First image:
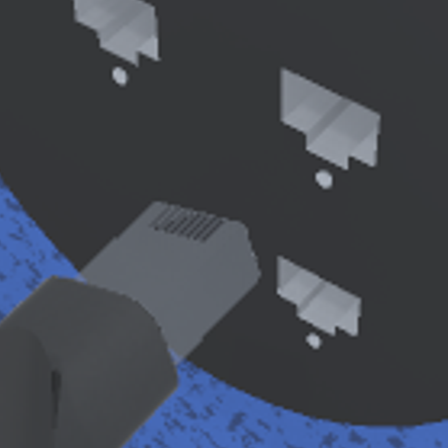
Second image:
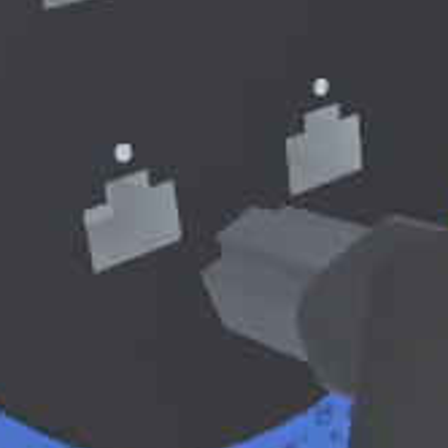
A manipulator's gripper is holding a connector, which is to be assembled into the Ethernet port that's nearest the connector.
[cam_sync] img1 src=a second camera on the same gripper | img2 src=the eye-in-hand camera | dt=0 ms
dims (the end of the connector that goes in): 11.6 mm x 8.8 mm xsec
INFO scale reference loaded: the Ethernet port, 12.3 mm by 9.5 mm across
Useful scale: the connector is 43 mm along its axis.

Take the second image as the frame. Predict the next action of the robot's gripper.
Twist the connector 17 degrees clockwise, as seen from its tail end. Then slide it straight in.
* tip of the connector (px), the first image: x=209, y=237
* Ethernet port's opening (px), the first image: x=329, y=118
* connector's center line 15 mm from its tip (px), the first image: x=115, y=331
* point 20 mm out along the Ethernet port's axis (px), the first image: x=218, y=228
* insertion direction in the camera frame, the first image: [0.57, -0.69, 0.44]
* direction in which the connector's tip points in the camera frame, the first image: [0.57, -0.69, 0.44]
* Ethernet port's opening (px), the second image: x=134, y=225
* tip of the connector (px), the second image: x=252, y=265
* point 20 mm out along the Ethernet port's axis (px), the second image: x=243, y=264
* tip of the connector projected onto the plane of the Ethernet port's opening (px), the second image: x=134, y=223
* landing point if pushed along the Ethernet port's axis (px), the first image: x=328, y=119
